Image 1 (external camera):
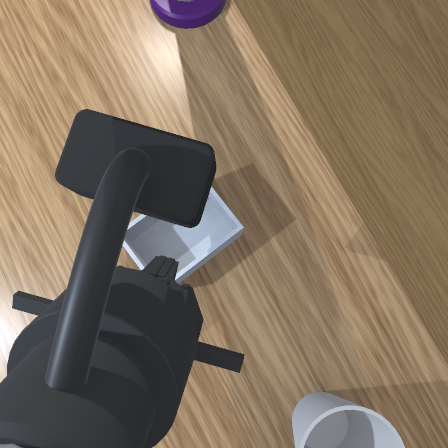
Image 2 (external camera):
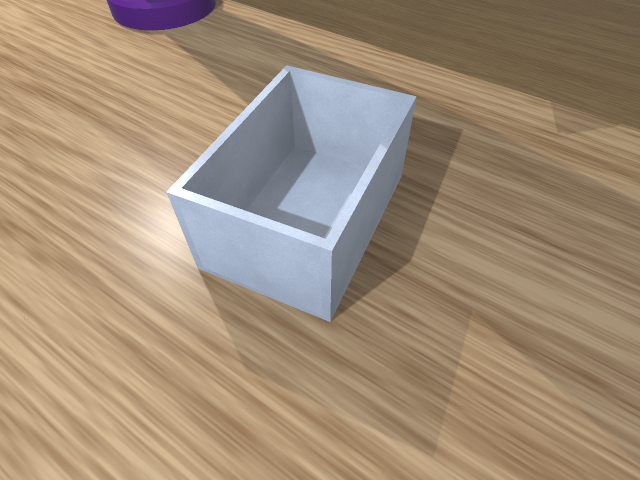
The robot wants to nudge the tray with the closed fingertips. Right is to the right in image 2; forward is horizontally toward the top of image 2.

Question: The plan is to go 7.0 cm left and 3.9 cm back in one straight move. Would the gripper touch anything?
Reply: No
